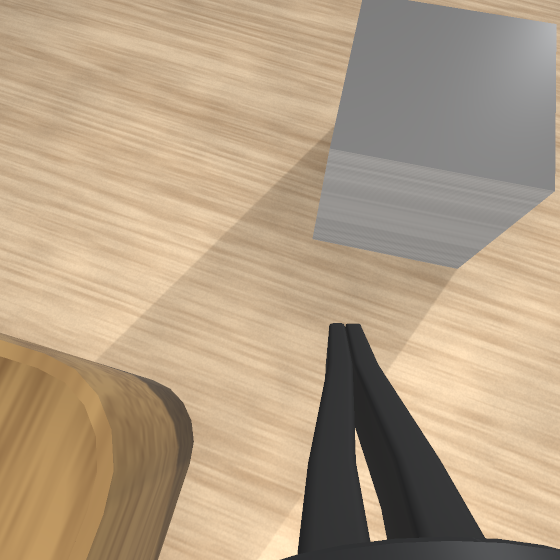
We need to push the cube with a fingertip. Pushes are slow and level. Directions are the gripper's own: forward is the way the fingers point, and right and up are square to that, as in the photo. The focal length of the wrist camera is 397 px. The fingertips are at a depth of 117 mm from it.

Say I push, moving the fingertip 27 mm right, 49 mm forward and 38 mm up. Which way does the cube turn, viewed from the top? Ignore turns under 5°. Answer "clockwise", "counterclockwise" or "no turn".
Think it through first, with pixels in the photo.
The push goes from (342, 345) to (412, 165).
In the photo, it goes mostly up.
The center of mass is at (416, 147). Projected to the push's height, it's at (425, 129).
The push's line passes through the center of mass.
Pushing up, through the center of mass, slides it with almost no turn.
Answer: no turn

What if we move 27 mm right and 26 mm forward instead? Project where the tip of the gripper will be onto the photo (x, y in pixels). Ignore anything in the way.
(411, 293)

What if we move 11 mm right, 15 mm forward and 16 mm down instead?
(365, 350)

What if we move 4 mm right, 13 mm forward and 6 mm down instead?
(348, 332)

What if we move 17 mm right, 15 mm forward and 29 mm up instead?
(405, 234)
